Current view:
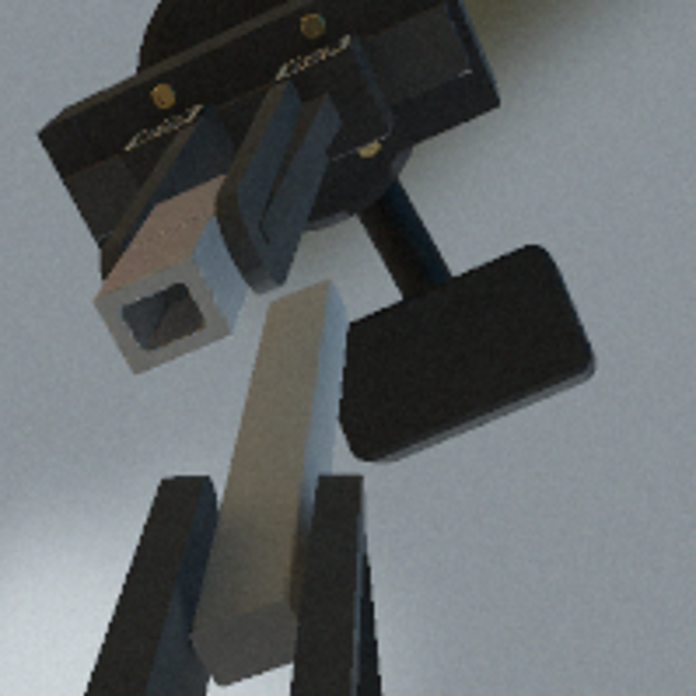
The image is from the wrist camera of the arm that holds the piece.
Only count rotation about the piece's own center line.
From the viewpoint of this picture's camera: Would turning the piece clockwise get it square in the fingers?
yes

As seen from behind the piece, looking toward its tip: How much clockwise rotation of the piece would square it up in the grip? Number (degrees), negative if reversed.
22

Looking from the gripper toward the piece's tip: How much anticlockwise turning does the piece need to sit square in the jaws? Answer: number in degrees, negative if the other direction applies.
-22
